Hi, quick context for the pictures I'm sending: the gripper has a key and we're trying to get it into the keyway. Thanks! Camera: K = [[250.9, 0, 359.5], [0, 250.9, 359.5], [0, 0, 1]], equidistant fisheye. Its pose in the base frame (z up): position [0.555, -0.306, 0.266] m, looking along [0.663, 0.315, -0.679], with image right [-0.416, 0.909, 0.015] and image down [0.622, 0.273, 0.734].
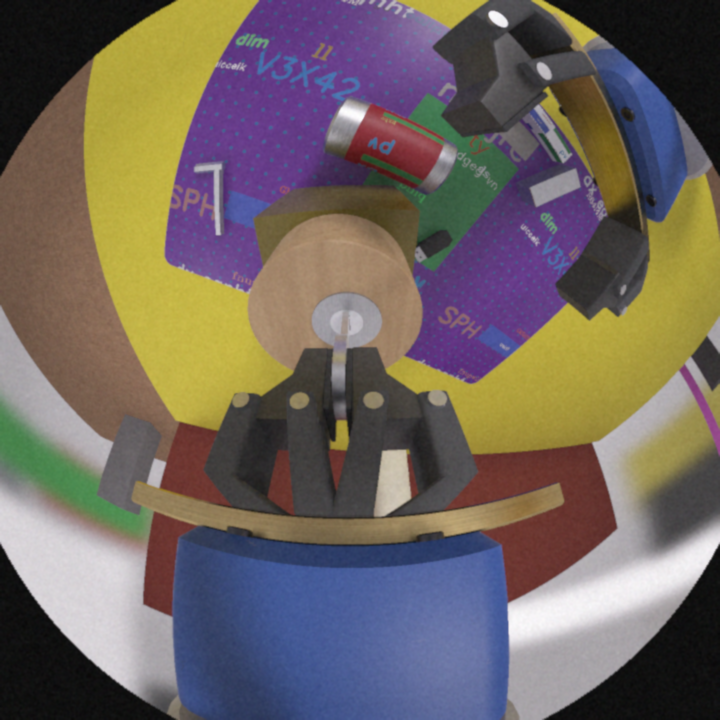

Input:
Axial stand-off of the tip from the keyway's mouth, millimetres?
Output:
1.4 mm
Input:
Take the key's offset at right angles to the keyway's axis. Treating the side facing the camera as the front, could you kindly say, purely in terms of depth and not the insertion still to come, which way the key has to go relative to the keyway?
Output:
Toward the back
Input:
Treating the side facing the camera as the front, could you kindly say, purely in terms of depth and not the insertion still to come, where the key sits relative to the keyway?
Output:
In front of it
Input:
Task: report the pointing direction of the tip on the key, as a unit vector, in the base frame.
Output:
[-0.02, 0.01, -1.00]
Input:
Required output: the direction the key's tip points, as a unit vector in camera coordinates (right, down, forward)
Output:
[0.00, -0.74, 0.67]
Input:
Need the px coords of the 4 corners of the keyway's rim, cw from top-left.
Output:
(342, 315), (349, 315), (350, 330), (343, 330)
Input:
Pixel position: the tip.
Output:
(346, 315)
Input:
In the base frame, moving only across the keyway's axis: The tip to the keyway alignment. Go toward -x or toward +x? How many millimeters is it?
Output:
+x, 4.8 mm
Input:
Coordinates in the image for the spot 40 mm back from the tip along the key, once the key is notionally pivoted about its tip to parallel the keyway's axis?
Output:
(343, 398)
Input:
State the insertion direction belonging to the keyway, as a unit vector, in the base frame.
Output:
[0.00, 0.00, -1.00]
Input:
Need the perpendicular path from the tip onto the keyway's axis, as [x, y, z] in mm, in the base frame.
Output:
[4.8, 2.0, 0.0]
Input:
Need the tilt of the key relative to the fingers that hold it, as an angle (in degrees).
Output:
1.7 degrees
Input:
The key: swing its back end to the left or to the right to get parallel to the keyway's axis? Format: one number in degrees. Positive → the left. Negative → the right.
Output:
-1.1
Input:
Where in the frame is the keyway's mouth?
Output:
(346, 323)
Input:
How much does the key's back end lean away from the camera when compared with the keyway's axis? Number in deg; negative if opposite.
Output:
0.9
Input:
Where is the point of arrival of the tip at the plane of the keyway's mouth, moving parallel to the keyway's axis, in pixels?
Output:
(346, 313)
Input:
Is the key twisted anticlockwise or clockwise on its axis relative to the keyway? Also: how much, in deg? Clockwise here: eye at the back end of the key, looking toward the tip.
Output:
0.0 degrees
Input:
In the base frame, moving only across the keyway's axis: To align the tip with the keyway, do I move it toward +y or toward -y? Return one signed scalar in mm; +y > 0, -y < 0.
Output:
2.0
